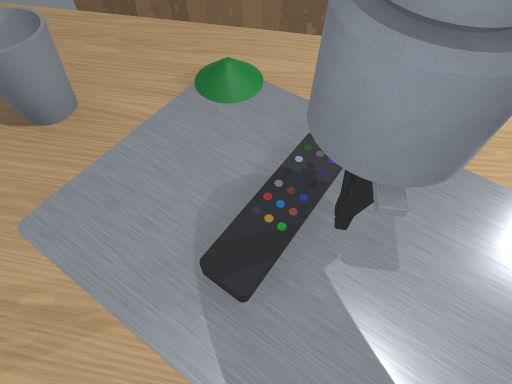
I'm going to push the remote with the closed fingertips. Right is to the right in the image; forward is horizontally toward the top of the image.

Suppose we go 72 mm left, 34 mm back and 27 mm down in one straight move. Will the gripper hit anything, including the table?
Yes
